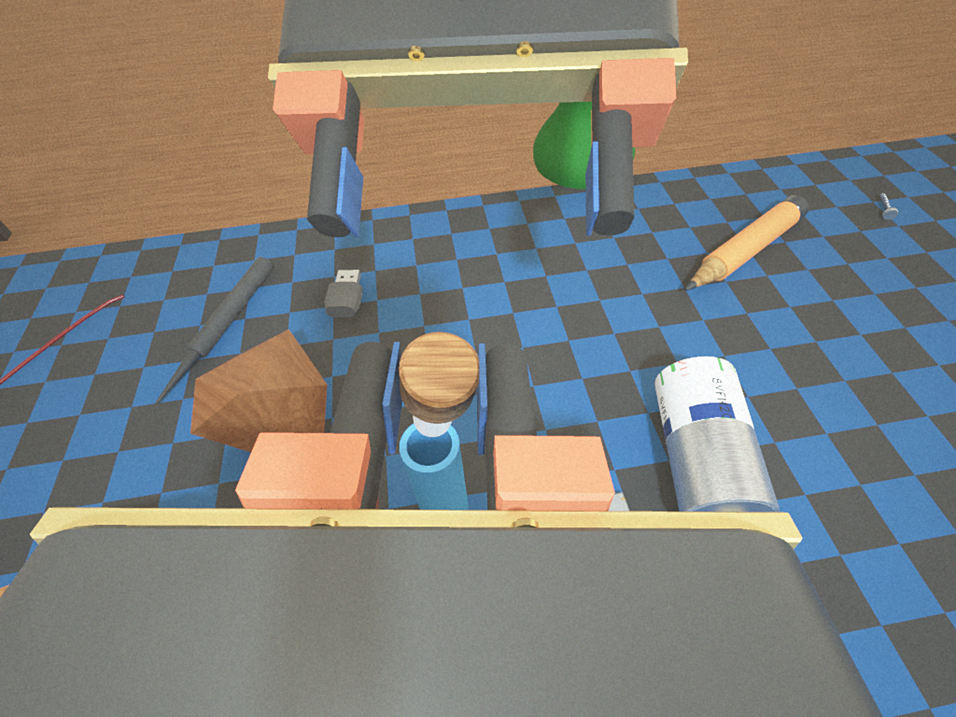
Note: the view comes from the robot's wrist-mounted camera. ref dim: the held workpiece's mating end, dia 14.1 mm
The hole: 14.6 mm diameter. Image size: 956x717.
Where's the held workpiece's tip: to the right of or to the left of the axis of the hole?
right
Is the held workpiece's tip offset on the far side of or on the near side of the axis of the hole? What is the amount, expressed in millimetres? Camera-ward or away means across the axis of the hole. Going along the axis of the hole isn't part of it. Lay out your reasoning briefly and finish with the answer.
Tip at [432, 418], hole at [429, 444]
Gap along the axis ≈ 5.6 mm
Pushed straight in, it lands at [434, 427]
Its miss has a component of 15.7 px to the far side
Scale that way ≈ 2.74 px/mm
Offset = 15.7 / 2.74 = 5.7 mm
Final answer: 5.7 mm to the far side
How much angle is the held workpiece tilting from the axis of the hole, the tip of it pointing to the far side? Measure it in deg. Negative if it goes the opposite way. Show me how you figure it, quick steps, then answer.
Tip at [432, 418]
30 mm back along its center line: [437, 384]
If it were straight, that would be at [420, 361]
The difference has a component of 23.7 px to the near side
At about 3.05 px/mm, that's 23.7 / 3.05 = 7.8 mm
Its rear end leans asin(7.8 / 30) = 15° that way, so its tip points to the far side
Final answer: +15
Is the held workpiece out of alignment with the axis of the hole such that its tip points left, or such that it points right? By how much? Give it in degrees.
6 degrees left
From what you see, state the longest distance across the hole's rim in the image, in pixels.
46
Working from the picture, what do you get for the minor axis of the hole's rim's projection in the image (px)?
41
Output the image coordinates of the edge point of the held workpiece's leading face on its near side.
[436, 436]
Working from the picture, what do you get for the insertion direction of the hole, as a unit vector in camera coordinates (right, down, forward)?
[0.04, 0.60, 0.80]
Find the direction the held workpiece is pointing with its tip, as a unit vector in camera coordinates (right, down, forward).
[-0.13, 0.40, 0.91]
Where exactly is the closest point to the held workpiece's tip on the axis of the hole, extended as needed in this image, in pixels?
[427, 436]
